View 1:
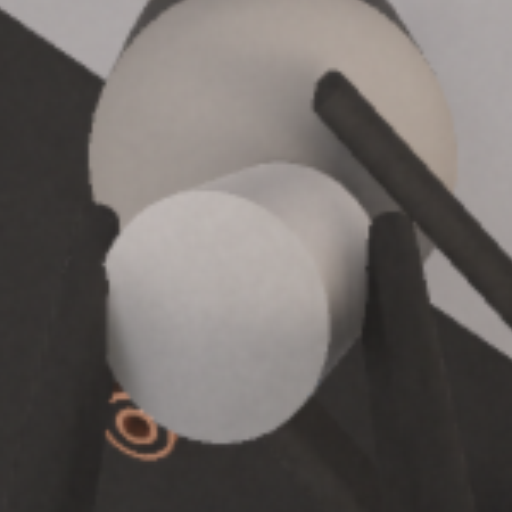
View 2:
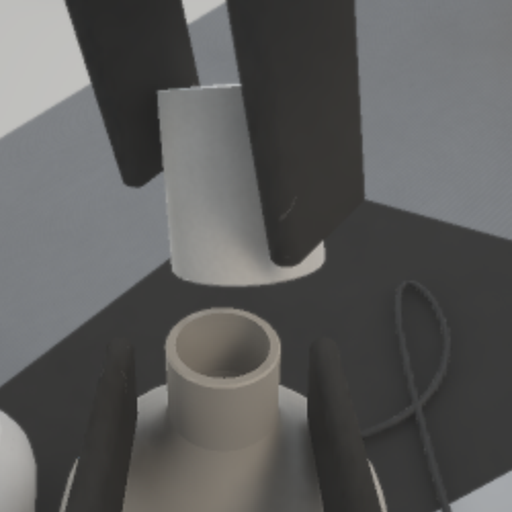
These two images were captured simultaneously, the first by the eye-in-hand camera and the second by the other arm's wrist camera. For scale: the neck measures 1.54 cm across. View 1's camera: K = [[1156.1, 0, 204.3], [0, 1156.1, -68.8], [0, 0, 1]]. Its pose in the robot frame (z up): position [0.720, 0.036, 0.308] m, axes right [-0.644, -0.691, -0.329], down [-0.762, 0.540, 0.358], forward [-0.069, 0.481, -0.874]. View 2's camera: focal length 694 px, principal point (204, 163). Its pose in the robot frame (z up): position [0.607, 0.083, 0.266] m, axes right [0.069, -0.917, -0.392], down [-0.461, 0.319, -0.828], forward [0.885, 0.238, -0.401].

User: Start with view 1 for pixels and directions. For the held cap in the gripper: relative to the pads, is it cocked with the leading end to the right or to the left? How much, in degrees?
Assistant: 16.8° right

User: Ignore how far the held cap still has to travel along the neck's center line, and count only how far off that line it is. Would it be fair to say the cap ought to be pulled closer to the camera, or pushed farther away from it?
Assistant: pushed

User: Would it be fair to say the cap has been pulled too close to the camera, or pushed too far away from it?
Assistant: pulled

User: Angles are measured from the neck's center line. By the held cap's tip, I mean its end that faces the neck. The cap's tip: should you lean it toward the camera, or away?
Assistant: toward

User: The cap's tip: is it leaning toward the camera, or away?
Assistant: away

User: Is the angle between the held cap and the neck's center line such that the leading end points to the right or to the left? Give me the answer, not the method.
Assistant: Right

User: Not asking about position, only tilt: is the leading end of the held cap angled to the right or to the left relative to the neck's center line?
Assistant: Right

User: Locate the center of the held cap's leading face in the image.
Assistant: (283, 262)

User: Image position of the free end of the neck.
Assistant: (277, 260)

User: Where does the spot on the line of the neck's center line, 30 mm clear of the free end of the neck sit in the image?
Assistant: (285, 406)

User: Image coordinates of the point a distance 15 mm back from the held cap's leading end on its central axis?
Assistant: (239, 294)

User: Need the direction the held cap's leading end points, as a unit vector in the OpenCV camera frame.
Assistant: [0.32, 0.09, 0.94]

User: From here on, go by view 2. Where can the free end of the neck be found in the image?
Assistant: (222, 343)

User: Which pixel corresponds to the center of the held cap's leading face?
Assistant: (247, 263)

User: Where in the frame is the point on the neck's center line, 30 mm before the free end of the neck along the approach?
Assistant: (222, 140)

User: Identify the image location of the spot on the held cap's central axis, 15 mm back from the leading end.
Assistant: (239, 149)

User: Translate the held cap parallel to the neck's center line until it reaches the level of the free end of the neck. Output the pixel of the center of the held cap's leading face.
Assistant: (246, 328)

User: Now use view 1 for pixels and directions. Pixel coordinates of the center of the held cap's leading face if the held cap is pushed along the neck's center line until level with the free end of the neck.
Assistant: (281, 222)
